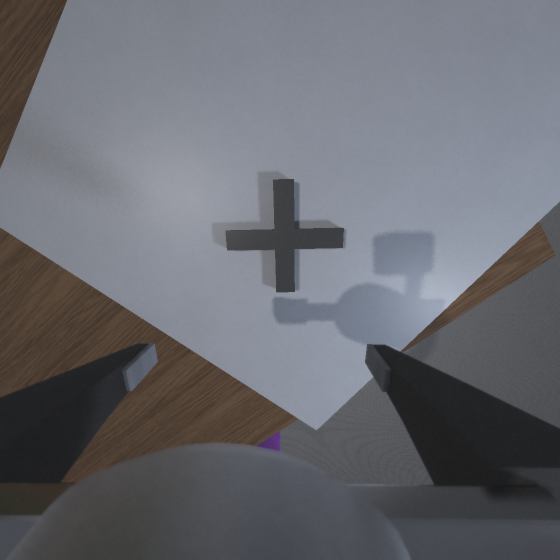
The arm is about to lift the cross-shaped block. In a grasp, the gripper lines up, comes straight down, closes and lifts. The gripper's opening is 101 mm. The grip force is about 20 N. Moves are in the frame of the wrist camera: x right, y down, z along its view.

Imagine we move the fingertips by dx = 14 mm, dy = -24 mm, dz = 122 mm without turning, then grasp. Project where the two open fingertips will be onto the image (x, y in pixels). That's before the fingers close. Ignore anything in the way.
[236, 290] and [332, 290]

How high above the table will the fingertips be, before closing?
6 mm

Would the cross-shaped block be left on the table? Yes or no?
No

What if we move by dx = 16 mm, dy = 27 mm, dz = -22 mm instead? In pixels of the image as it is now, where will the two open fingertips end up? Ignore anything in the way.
[166, 442] and [432, 443]

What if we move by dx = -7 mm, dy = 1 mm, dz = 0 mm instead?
[142, 355] and [351, 356]

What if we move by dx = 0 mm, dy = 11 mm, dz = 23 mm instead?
[178, 358] and [350, 358]

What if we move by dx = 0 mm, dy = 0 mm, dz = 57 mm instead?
[200, 326] and [335, 327]
